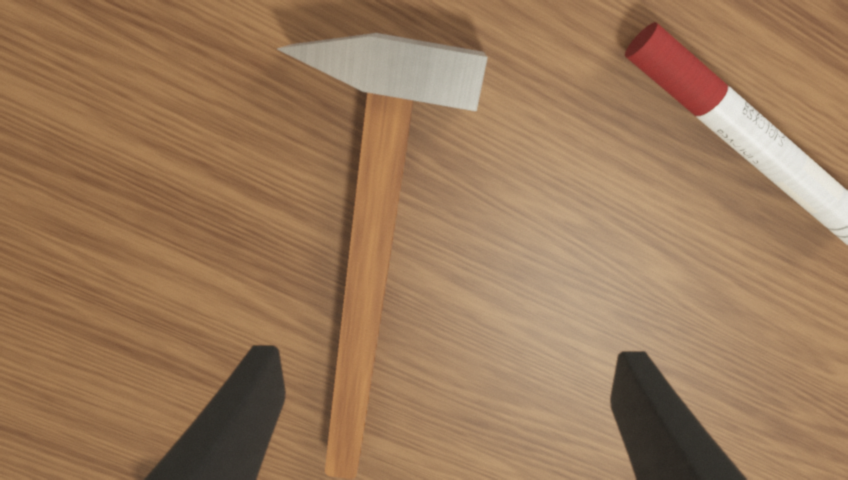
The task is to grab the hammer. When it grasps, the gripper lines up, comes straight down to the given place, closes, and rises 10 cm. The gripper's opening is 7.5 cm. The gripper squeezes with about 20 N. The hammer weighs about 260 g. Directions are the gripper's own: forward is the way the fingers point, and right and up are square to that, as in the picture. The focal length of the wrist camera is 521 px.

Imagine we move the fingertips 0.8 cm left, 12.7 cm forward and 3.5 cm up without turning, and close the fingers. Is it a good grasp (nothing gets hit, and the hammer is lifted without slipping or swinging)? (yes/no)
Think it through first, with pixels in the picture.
Open fingertips: (339, 108) and (517, 107)
Their height above the table: 1.2 cm
Way in: clear.
The fingers overlap it by 0.9 cm from their tips.
Width at the pads: 4.7 cm
Once gripped, the pads press on it about 10° from head-on.
Weight: about 260 g
Center of mass: (394, 112), 1.0 cm horizontally from the middle of where it's gripped
The pads can hold that.
Answer: yes
